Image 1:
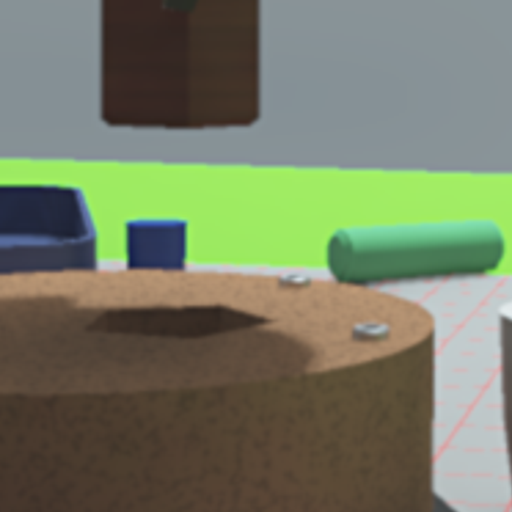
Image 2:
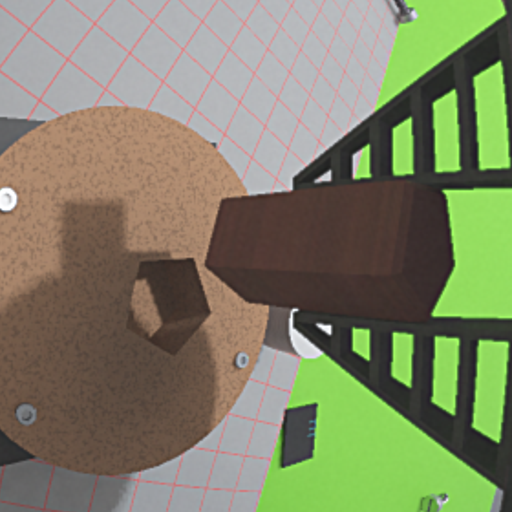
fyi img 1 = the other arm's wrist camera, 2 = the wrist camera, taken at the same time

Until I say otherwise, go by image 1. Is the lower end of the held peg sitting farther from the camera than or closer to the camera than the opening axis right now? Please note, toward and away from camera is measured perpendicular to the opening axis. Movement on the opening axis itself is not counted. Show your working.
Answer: Image 1: tip at (178, 124), opening at (177, 320)
Image 2: tip at (243, 246), opening at (170, 303)
Let g be the gap along the axis, d the offset away from image 1's camera, and s the offset to the right in image 1
s ≈ 0.2 mm
In image 1 it looks 32.1 mm out along the axis: 0.98 g + 0.18 d = 32.1
In image 2 it looks -16.4 mm across the axis (down is positive): -0.99 d - 0.12 s = -16.4
Solving: g = 29.7 mm, d = 16.5 mm
Answer: Farther
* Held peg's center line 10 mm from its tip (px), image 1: (178, 63)
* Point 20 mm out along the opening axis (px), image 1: (176, 193)
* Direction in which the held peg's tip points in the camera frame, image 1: [-0.02, 1.00, 0.09]
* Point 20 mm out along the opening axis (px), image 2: (212, 311)
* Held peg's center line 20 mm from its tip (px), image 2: (307, 246)
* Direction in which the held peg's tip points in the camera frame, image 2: [-0.80, 0.00, 0.60]
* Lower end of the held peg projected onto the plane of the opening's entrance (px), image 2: (175, 246)
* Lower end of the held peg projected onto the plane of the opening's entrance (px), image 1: (178, 302)

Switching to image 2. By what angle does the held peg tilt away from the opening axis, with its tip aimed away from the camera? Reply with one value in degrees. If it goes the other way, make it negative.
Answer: 0

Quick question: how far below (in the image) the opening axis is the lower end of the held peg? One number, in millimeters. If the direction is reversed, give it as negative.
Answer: -16.5

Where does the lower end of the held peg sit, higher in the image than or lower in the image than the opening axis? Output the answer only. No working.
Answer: Higher
